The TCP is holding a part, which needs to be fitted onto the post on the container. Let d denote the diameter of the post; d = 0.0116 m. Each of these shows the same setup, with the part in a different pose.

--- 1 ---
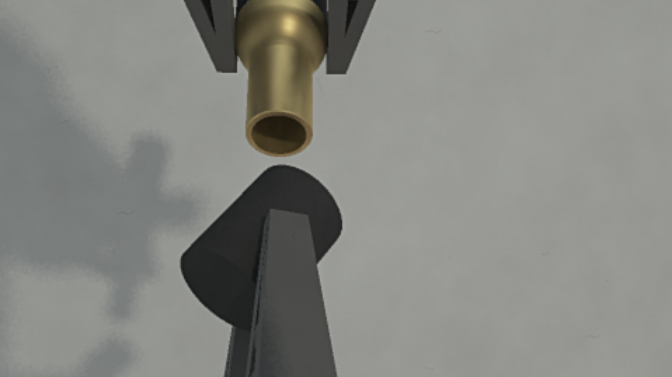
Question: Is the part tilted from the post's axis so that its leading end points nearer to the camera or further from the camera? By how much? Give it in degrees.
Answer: 9° further

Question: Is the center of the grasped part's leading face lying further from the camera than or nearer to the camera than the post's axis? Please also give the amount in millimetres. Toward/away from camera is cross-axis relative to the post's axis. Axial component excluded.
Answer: 2.2 mm further

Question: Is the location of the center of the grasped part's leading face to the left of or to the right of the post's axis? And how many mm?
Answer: 3.8 mm right

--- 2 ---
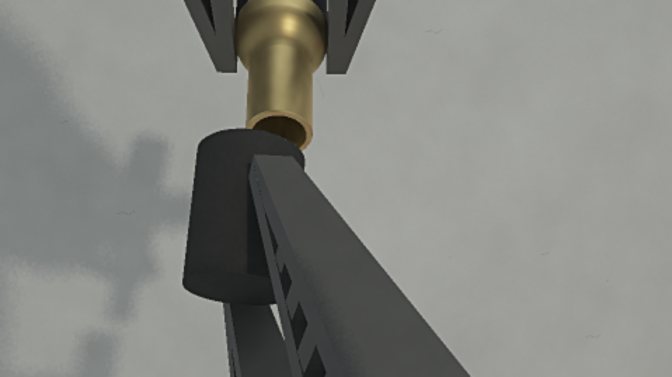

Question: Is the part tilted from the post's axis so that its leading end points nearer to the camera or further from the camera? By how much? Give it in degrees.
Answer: 13° nearer

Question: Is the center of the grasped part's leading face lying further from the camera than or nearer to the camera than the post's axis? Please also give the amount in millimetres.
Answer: 8.0 mm nearer

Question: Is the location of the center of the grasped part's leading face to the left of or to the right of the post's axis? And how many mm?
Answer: 4.3 mm left
